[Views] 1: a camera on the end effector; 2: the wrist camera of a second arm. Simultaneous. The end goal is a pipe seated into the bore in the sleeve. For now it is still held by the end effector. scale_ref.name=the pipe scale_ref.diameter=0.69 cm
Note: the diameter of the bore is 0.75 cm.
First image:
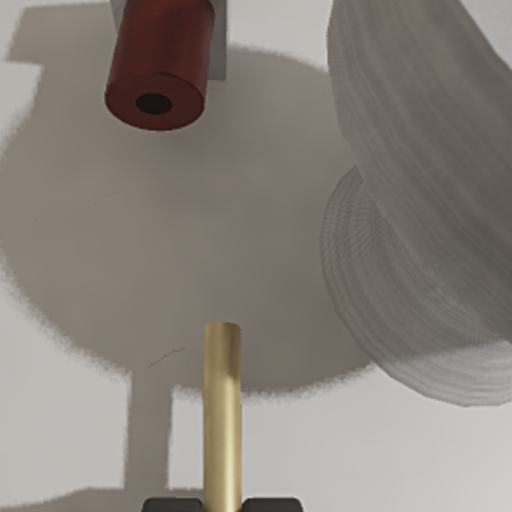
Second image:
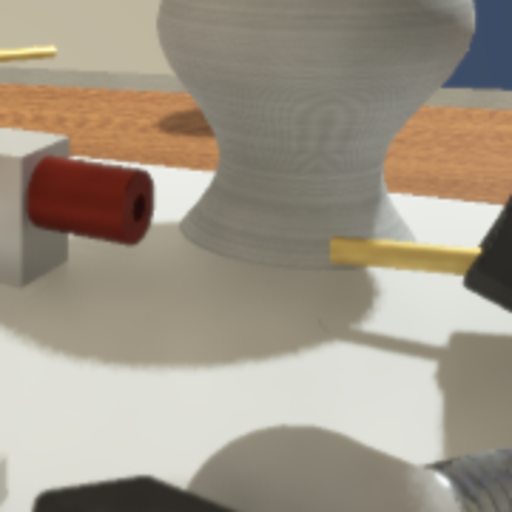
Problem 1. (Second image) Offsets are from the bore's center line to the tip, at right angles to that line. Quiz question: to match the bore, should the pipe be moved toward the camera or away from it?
Toward it
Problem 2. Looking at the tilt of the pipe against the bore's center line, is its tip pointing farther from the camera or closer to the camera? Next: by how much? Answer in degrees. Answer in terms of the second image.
2.8° closer
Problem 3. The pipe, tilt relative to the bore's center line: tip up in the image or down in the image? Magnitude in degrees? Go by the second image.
4.8° down
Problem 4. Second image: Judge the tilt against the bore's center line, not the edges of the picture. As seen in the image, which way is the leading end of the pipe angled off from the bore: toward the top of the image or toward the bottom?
bottom
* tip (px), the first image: (222, 328)
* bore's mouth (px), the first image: (153, 104)
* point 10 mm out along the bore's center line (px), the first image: (147, 142)
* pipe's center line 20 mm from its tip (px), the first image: (222, 434)
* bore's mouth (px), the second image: (139, 207)
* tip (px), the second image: (332, 249)
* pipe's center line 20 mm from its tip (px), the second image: (418, 257)
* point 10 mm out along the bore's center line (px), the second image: (175, 214)
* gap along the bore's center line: 45.1 mm
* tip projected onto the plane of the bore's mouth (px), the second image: (165, 220)
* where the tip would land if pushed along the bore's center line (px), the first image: (237, 130)
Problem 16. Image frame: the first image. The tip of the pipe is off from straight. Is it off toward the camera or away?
away
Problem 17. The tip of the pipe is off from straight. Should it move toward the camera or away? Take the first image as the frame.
toward
